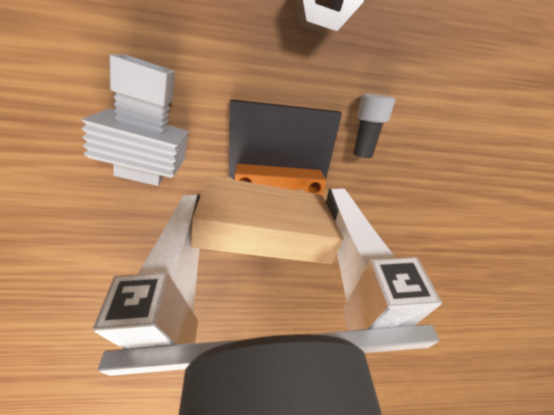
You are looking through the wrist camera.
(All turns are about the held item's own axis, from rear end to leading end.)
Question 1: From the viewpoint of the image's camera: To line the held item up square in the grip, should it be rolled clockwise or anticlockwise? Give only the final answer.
Anticlockwise
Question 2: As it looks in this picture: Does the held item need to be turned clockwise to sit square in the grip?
No
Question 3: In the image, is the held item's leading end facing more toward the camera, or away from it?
Away
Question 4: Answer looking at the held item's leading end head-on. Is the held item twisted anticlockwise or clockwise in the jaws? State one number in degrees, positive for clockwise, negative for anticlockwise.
-13
